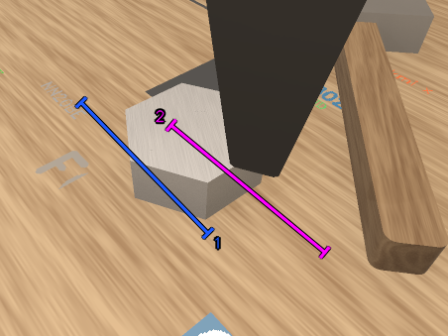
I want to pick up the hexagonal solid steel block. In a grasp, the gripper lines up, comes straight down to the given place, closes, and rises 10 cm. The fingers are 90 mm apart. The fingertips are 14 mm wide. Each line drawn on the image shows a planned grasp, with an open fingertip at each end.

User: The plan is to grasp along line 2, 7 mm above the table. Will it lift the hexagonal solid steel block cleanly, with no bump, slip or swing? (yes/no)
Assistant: no
